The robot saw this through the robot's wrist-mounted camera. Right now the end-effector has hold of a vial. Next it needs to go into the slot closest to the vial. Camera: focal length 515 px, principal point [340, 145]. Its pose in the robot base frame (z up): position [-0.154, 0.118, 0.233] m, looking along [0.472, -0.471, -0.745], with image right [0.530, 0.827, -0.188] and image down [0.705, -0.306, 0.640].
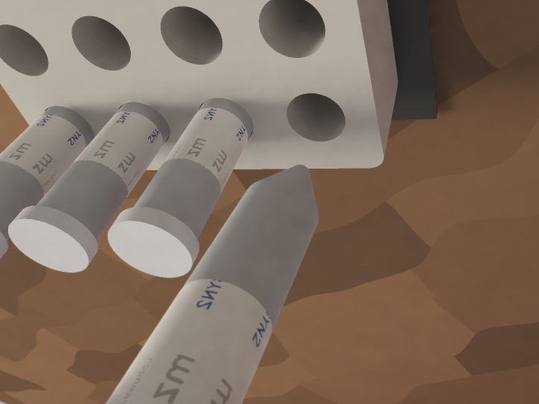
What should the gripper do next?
Swing the vial's tail end 5° right and 8° farther from the camera, pivoting on its tip. Shift the vial 2 mm left and 9 mm farther from the camera. Then guide it straight in.

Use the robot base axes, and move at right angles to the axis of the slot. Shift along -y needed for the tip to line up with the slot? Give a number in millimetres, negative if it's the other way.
8

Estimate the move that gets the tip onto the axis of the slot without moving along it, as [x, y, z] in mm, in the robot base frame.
[4.2, -7.9, 0.0]

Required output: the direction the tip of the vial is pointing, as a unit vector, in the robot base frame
[0.16, -0.04, -0.99]
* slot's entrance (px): [315, 118]
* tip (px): [301, 171]
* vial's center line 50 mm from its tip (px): [247, 273]
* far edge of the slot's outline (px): [308, 139]
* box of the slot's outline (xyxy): [286, 93, 345, 141]
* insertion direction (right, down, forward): [0.19, -0.64, 0.75]
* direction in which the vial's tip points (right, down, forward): [0.23, -0.51, 0.83]
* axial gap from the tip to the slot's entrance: 41 mm
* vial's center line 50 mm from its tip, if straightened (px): [257, 293]
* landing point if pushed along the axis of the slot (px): [325, 104]
